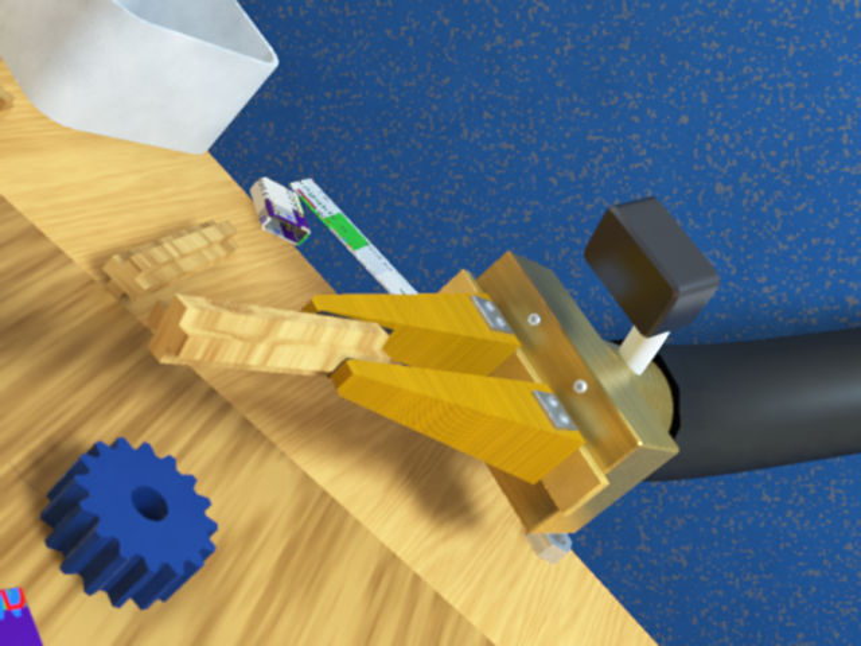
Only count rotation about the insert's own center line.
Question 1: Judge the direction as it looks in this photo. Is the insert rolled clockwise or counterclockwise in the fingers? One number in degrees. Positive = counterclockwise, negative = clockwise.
15
